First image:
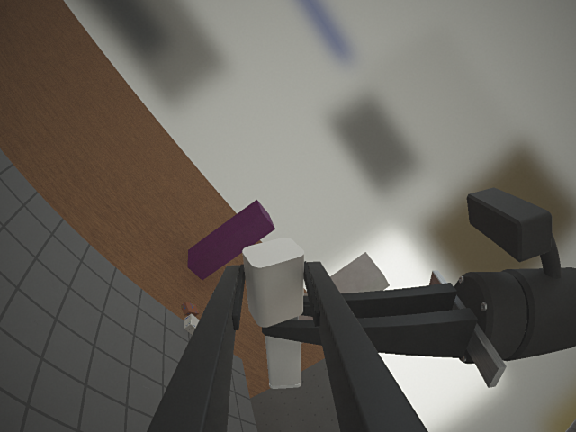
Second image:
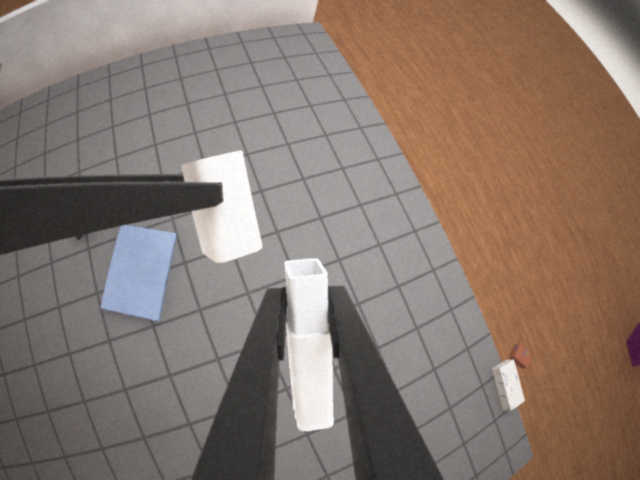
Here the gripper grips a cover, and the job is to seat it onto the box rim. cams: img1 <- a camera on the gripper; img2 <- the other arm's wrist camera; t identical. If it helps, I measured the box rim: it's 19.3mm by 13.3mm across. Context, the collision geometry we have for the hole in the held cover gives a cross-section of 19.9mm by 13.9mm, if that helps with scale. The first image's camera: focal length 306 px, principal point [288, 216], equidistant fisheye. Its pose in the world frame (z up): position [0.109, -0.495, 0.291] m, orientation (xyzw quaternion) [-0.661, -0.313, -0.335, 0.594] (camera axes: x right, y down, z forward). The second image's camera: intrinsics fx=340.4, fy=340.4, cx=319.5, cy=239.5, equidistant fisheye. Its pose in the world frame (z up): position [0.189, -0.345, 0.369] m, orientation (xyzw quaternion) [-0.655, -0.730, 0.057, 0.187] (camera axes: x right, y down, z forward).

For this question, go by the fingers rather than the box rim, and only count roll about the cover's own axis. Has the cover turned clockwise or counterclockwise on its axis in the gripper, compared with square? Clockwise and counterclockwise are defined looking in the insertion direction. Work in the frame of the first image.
Counterclockwise

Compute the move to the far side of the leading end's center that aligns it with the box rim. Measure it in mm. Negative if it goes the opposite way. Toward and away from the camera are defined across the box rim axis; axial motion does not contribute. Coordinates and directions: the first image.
26

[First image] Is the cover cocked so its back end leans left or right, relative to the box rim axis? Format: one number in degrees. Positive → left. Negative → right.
0

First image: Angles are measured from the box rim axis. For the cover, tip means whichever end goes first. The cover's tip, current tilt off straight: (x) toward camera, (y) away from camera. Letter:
y

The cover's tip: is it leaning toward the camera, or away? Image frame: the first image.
away

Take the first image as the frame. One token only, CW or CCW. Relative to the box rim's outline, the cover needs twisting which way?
CW

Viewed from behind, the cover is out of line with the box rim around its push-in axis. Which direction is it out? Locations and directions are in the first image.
Counterclockwise

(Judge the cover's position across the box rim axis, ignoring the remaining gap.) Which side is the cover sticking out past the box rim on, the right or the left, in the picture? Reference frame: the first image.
left

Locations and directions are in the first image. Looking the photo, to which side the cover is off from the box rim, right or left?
Left
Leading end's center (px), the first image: [275, 310]
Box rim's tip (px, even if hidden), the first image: [281, 295]
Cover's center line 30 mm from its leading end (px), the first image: [273, 259]
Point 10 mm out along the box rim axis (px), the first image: [280, 280]
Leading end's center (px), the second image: [231, 250]
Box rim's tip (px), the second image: [304, 267]
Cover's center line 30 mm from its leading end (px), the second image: [212, 169]
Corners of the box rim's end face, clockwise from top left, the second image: [284, 261], [317, 258], [328, 275], [289, 278]
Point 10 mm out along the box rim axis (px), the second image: [303, 241]
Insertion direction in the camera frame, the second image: [0.03, 0.97, 0.26]
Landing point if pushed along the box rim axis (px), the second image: [233, 270]
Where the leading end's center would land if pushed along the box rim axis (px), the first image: [276, 323]
